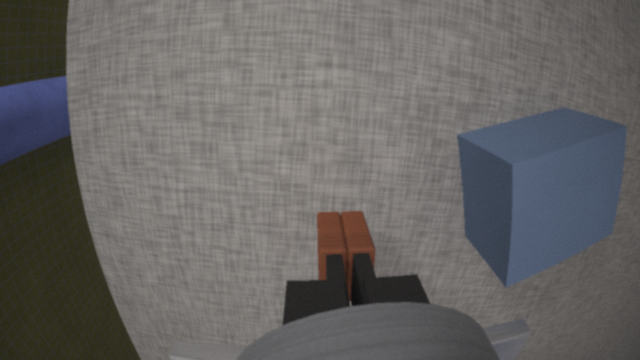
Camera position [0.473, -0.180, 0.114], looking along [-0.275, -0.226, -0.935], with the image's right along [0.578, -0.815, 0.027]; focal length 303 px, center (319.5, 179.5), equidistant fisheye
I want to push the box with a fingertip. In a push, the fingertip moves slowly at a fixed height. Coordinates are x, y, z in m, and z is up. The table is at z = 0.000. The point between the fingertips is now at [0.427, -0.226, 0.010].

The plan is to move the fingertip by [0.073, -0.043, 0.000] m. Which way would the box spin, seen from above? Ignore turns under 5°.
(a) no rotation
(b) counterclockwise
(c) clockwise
c

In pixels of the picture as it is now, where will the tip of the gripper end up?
[519, 155]

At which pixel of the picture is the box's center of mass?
[545, 186]

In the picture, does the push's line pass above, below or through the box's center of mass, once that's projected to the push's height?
Above it
